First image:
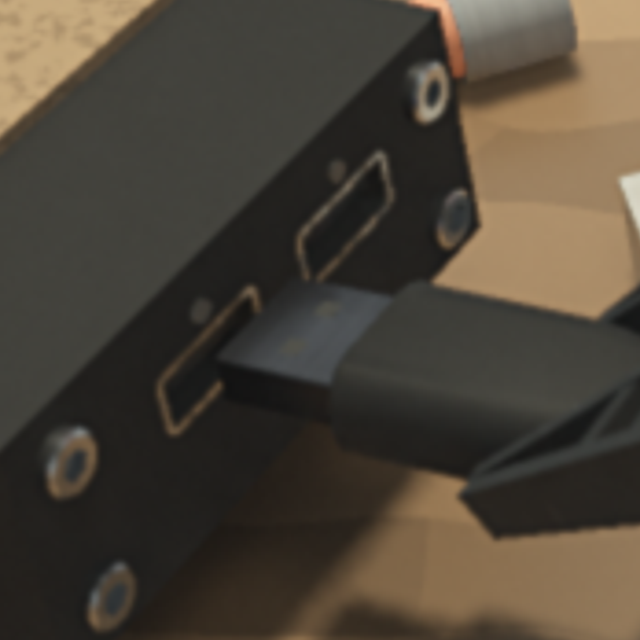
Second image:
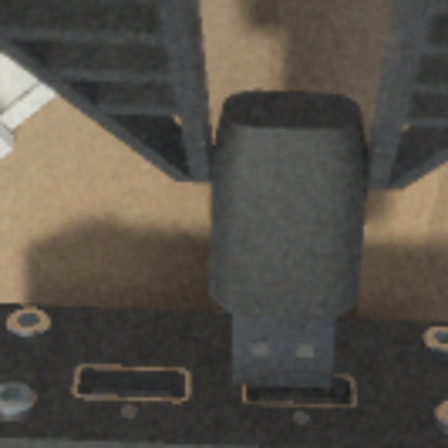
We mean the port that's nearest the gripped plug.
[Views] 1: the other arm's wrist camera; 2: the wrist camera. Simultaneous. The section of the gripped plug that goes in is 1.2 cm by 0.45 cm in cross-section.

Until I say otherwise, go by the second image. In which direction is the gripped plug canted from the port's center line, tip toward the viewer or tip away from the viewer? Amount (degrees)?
Away, 1.2°

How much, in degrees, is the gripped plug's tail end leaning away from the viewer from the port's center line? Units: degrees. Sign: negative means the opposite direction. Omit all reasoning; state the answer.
-1.2

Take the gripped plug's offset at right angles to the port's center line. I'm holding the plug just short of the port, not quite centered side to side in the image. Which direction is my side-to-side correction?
Rightward.

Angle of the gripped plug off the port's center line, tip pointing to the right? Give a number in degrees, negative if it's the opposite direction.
2.4

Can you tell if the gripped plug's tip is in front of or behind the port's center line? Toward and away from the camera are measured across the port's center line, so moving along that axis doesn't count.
In front

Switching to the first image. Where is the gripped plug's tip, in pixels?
[258, 336]

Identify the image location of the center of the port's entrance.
[212, 359]

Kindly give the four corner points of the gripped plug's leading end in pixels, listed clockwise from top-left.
[292, 274], [301, 316], [222, 401], [212, 358]

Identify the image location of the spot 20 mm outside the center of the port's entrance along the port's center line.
[411, 417]

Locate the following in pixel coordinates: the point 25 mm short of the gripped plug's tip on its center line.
[518, 396]

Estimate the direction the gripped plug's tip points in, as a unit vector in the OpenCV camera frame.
[-0.91, -0.14, 0.40]

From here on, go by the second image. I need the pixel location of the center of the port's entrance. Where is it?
[299, 390]

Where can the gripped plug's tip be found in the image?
[281, 375]

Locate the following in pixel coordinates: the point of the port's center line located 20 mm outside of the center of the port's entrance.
[313, 252]

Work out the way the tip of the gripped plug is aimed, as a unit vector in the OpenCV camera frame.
[-0.04, 0.82, 0.57]

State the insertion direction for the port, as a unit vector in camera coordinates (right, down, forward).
[-0.08, 0.83, 0.56]

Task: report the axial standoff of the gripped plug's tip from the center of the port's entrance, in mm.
3 mm

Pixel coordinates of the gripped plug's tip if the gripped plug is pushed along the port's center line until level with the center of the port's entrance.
[279, 397]

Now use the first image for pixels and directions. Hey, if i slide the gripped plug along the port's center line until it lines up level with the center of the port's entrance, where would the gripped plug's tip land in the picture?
[225, 327]

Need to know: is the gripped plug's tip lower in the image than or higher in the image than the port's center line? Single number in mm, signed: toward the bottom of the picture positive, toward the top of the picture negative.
-3

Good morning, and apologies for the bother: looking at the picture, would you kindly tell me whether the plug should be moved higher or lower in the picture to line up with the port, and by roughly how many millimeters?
Lower, by 3 mm

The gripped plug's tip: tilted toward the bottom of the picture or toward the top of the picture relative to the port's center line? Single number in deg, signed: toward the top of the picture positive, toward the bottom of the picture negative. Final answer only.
-2.5

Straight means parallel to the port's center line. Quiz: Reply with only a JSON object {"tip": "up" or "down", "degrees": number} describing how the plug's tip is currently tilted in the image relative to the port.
{"tip": "down", "degrees": 2.5}
